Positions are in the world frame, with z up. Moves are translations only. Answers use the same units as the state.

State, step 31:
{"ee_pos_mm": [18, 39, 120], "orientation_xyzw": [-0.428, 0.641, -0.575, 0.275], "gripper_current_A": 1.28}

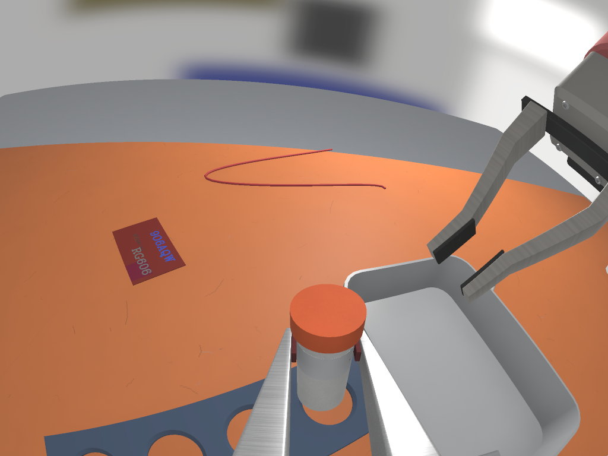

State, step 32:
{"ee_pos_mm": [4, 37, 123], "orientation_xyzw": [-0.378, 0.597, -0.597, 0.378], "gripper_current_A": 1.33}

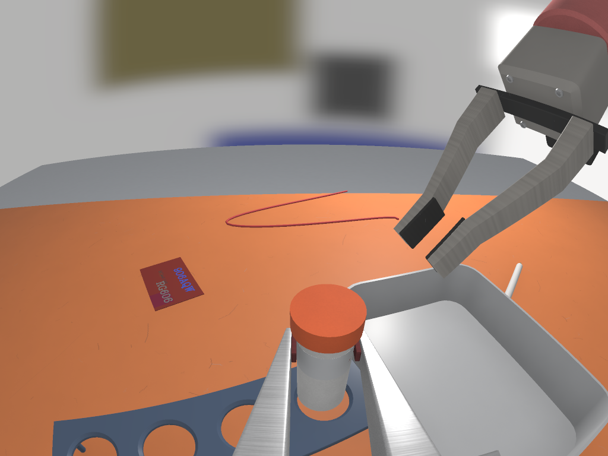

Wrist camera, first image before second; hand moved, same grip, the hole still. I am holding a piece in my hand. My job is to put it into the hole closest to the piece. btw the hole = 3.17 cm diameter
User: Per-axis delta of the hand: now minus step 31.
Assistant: [-14, -2, 3]

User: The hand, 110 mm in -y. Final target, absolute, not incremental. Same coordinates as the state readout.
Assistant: [4, -73, 123]

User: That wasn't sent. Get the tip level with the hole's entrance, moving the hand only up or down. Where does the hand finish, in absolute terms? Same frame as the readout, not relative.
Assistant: [4, 37, 119]
